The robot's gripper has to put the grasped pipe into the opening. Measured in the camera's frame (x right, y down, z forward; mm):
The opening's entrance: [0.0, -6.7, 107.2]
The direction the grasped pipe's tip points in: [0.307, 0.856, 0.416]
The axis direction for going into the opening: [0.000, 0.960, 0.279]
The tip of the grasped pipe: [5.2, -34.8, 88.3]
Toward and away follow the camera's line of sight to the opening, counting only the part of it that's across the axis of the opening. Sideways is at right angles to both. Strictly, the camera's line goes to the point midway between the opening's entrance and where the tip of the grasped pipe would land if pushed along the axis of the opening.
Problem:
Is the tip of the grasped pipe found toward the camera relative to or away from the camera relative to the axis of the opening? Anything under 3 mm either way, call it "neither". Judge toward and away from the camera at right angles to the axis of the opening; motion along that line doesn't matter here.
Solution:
toward
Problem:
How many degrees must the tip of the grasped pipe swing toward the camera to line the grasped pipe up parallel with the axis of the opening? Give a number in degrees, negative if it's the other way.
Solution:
10
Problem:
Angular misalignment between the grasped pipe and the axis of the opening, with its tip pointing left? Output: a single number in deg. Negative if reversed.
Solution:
-18
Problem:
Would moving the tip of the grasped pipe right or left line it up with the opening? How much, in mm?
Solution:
left, 5.5 mm
